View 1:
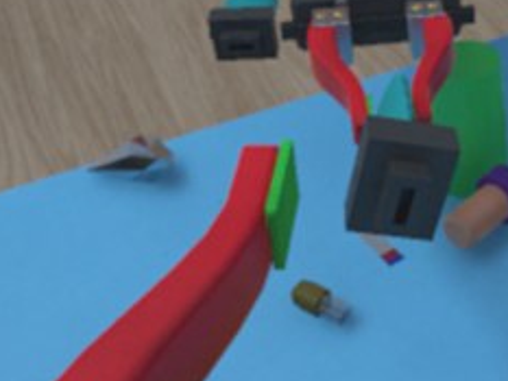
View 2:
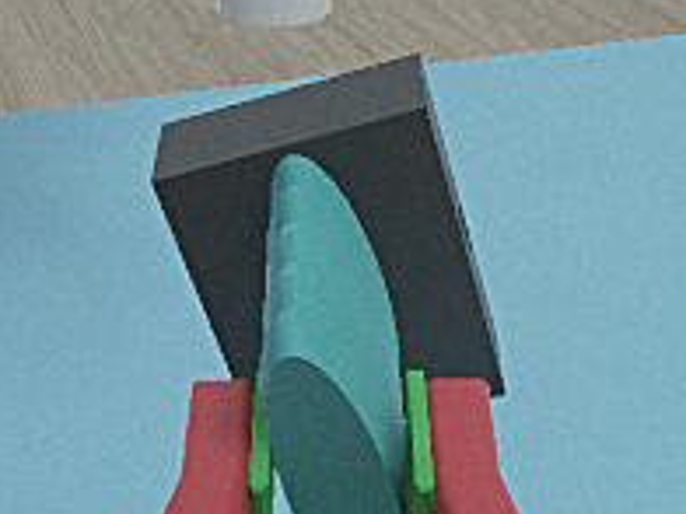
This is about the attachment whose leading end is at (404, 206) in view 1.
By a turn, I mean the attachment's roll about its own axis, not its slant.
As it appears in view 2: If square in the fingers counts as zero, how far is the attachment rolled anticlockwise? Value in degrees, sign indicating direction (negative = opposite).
+17
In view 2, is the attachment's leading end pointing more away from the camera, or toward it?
away
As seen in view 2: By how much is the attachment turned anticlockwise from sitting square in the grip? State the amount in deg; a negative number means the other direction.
+17
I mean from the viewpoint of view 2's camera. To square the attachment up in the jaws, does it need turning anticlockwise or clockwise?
clockwise
